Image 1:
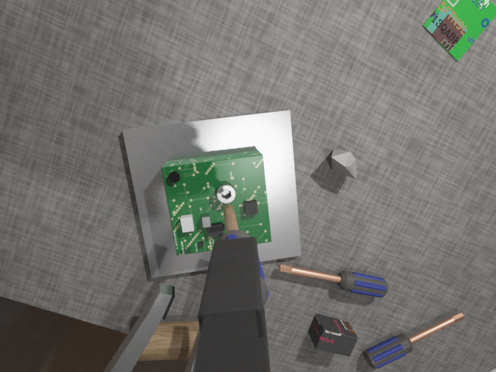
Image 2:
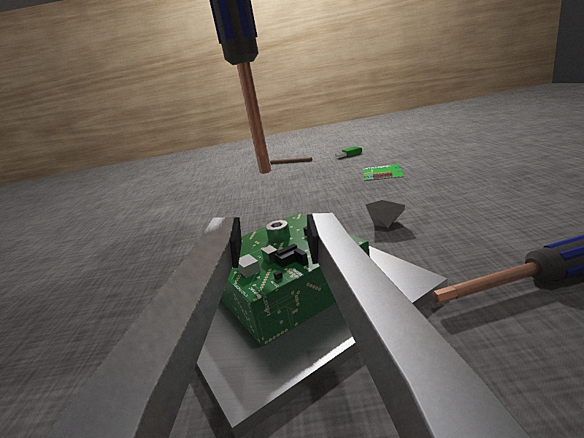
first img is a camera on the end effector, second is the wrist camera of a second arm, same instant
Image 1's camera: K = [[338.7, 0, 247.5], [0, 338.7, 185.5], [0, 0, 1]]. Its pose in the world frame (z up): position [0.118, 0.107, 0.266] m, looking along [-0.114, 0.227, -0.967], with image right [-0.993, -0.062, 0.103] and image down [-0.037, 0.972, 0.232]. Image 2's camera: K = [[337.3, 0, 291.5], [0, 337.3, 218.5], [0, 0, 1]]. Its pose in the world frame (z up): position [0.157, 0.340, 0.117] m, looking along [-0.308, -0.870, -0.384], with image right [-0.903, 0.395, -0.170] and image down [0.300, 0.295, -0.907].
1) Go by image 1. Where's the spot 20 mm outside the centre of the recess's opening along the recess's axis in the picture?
(227, 202)

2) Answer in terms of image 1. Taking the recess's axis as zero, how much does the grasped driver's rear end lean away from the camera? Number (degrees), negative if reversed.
0

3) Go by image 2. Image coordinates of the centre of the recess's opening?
(276, 224)

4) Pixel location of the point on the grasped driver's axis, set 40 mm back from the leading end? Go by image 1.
(232, 232)

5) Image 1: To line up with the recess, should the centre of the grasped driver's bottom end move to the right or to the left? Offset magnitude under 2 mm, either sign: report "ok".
ok

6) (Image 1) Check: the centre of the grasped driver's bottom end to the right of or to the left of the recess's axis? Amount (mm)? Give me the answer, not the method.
left, 0.1 mm

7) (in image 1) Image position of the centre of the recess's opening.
(226, 194)

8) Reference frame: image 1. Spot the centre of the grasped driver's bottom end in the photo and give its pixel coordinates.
(228, 208)

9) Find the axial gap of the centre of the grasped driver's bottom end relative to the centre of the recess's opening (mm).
31.7 mm

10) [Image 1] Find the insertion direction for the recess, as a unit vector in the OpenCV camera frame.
[-0.10, -0.23, 0.97]

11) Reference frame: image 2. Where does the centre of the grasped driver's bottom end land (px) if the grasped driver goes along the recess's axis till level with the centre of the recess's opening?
(276, 224)

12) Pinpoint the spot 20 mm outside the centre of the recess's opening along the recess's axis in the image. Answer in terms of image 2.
(270, 192)

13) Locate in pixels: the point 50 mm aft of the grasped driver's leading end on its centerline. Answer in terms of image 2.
(245, 73)

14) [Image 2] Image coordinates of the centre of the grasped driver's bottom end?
(265, 172)

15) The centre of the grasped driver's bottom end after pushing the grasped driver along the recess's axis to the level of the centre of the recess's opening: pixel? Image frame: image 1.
(226, 194)

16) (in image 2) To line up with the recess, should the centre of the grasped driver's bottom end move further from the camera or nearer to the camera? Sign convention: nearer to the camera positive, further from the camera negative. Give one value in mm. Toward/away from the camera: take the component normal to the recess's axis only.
0.0
